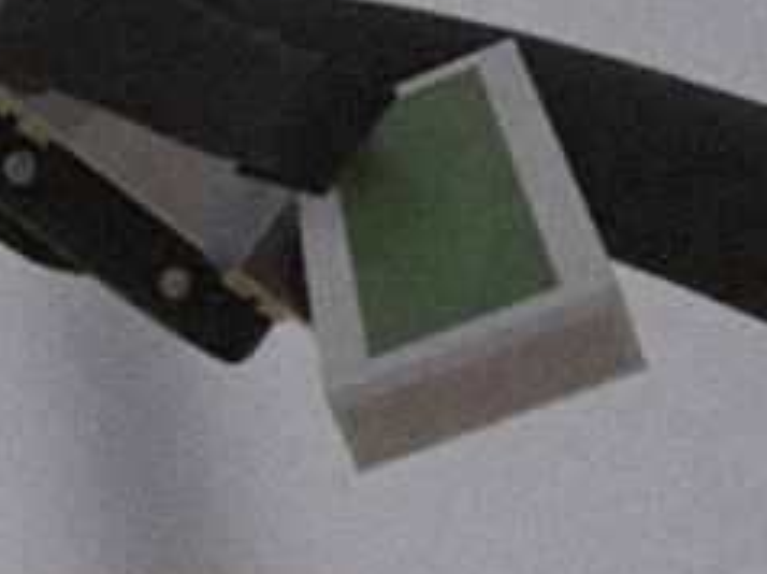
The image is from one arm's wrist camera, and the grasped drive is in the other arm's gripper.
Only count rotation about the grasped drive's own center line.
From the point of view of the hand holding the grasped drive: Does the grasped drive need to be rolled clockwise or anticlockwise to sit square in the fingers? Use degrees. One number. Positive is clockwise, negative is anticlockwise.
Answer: +27
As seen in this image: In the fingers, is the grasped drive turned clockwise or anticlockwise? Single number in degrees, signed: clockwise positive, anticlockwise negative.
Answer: +27
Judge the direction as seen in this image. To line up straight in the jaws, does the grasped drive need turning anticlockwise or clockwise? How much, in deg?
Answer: 27 degrees anticlockwise
